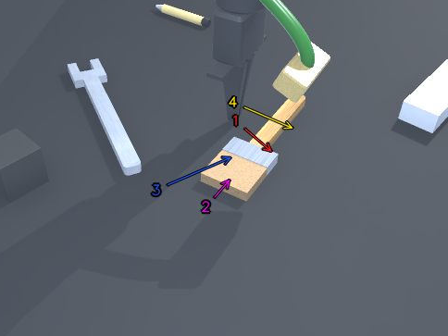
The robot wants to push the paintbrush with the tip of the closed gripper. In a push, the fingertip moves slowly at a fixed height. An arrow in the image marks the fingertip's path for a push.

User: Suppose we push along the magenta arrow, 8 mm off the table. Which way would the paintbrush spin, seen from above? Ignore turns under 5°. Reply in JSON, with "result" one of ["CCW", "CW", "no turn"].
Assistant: {"result": "no turn"}
